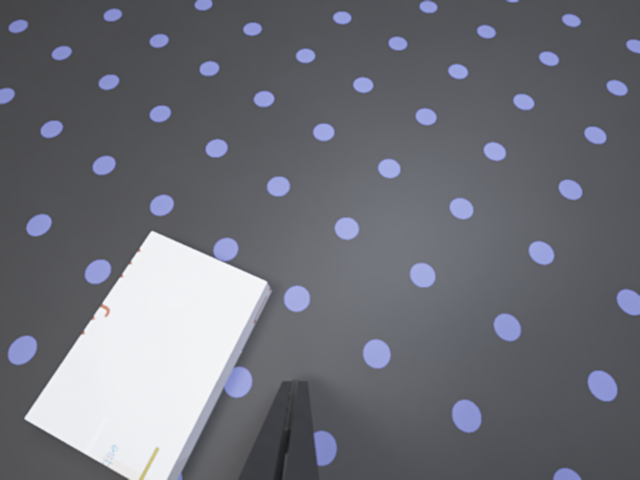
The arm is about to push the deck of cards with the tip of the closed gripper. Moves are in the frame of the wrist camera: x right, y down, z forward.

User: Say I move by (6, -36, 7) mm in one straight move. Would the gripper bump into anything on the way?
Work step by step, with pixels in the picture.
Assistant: Path of the gripper's tip: (295, 388) to (309, 302)
Height above the table: 11 mm to 17 mm
Nothing is in the way.
Answer: No
